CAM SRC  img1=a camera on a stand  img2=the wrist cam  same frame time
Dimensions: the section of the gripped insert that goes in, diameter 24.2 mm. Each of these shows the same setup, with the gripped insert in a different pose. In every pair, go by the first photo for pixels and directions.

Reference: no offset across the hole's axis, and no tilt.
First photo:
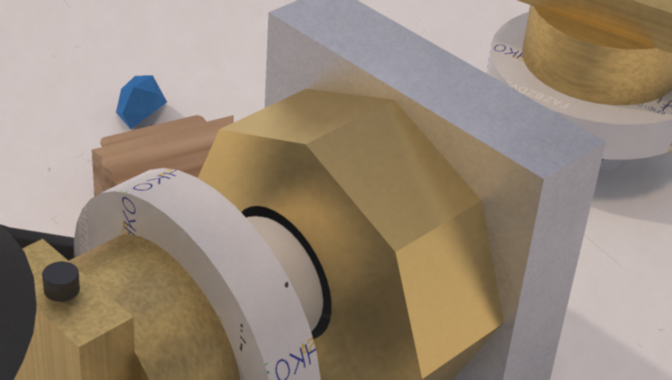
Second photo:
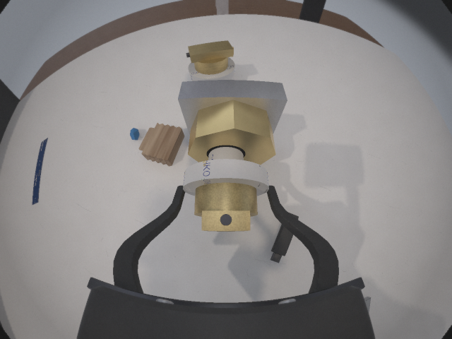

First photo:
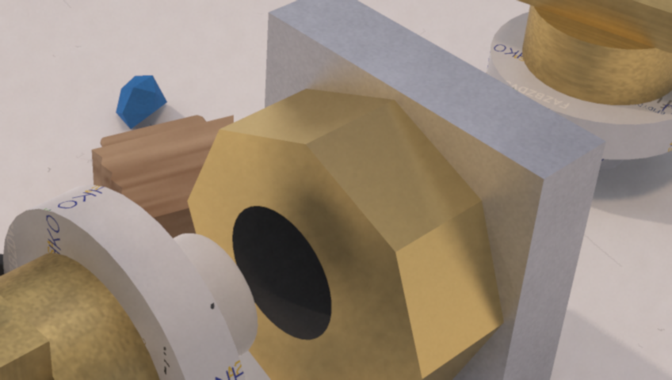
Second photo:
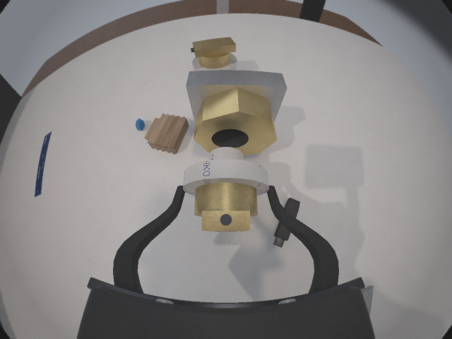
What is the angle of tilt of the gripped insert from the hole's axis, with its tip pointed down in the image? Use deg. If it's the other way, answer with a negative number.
0.0
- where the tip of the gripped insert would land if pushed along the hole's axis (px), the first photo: [269, 261]
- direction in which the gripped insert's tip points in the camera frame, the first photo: [0.72, -0.39, 0.58]

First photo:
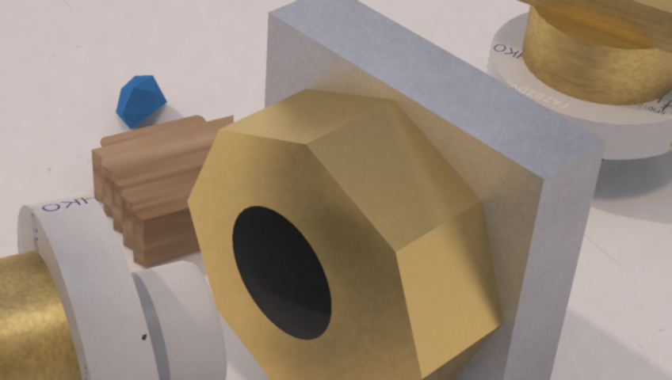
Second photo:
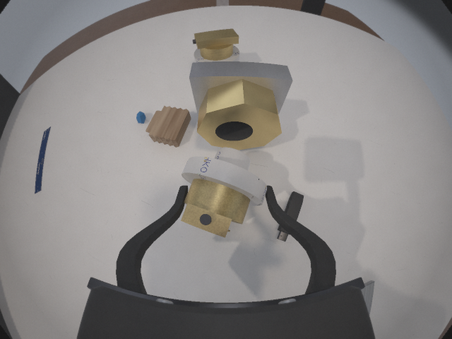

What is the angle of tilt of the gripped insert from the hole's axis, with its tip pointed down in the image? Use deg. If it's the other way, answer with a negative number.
15.0
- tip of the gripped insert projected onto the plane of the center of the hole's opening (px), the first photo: [279, 281]
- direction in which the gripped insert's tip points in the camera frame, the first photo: [0.91, -0.21, 0.37]

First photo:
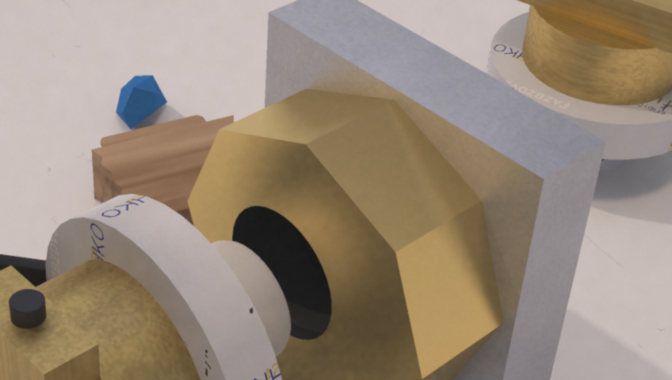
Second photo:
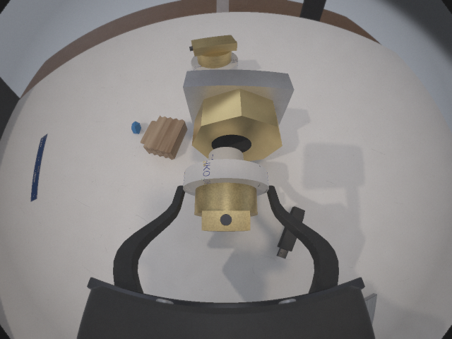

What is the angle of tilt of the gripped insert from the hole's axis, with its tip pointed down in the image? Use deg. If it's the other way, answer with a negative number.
0.0
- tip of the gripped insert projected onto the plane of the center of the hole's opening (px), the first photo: [265, 287]
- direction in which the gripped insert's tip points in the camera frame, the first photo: [0.72, -0.39, 0.58]
